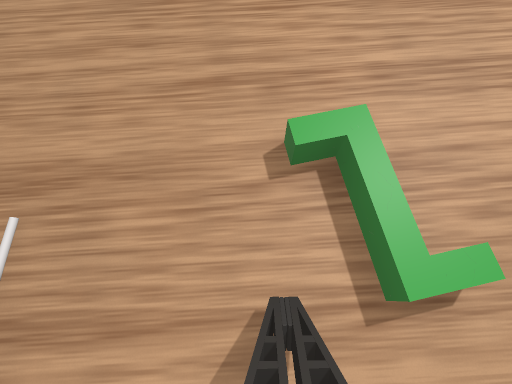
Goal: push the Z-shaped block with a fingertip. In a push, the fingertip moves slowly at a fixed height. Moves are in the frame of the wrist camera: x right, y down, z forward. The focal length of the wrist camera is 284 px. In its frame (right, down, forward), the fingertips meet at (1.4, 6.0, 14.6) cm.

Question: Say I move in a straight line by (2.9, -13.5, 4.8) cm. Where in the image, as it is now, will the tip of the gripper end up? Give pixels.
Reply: (319, 82)

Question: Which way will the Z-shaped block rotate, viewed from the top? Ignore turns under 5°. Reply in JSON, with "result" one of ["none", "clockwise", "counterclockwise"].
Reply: {"result": "clockwise"}
